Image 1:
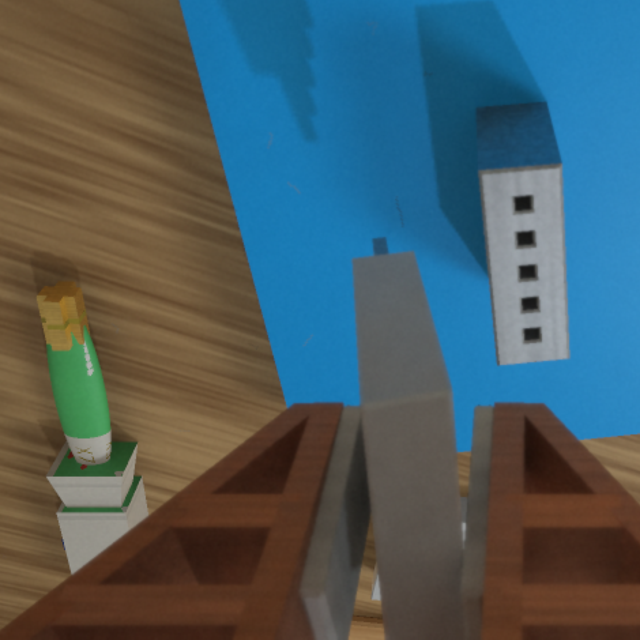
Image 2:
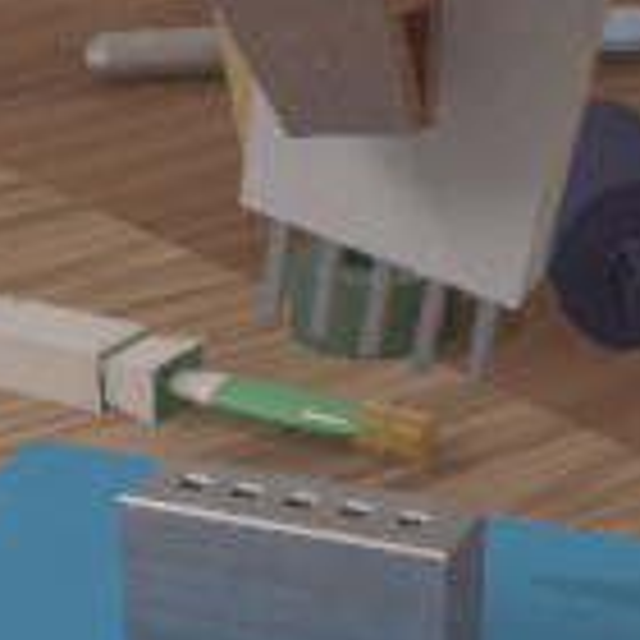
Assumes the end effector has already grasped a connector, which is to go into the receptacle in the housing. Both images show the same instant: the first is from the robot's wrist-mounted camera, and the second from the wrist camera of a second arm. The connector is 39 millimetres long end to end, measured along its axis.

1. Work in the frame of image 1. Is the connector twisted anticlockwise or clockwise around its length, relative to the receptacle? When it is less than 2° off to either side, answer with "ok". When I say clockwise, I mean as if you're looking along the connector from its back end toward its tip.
clockwise
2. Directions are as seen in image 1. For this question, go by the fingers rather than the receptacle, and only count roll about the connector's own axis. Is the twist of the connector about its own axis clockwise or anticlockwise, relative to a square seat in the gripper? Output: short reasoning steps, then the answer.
Across its tip, its midline runs from (380, 326) to (393, 324)
Square in the fingers, that would run from (380, 325) to (393, 324)
So it's rolled about 2° anticlockwise
=> anticlockwise
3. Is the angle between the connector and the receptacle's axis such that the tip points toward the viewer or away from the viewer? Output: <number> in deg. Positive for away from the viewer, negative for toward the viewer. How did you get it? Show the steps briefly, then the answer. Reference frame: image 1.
If it were straight, the connector would be seen about 40° from end-on
It's seen about 25° from end-on
Its back end leans 40 - 25 = 15° toward the viewer, so its tip points away from the viewer
=> 15
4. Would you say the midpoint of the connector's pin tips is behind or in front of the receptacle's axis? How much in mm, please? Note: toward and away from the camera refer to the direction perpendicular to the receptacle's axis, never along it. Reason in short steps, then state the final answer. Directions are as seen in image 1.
Image 1: tip at (387, 325), receptacle at (527, 273)
Image 2: tip at (369, 350), receptacle at (299, 500)
Let g be the gap along the axis, d the offset away from image 1's camera, and s the offset to the right in image 1
s ≈ -17.1 mm
In image 1 it looks 3.8 mm out along the axis: 0.59 g + 0.8 d + 0.12 s = 3.8
In image 2 it looks 13.4 mm out along the axis: 0.9 g + 0.21 d - 0.38 s = 13.4
Solving: g = 7.2 mm, d = 2.0 mm
=> 2.0 mm behind
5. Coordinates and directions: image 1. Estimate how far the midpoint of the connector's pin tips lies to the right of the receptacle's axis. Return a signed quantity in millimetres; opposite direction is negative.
-17.1
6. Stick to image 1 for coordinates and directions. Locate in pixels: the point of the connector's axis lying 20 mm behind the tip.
(400, 417)
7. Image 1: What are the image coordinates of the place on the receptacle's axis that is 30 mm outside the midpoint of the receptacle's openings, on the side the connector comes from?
(552, 463)
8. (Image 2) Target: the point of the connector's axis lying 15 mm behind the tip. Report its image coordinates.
(395, 207)
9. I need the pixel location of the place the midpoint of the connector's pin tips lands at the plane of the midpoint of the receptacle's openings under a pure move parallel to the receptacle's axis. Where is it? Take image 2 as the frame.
(369, 425)
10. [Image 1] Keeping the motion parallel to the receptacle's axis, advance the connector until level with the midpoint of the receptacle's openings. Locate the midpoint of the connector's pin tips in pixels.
(391, 287)
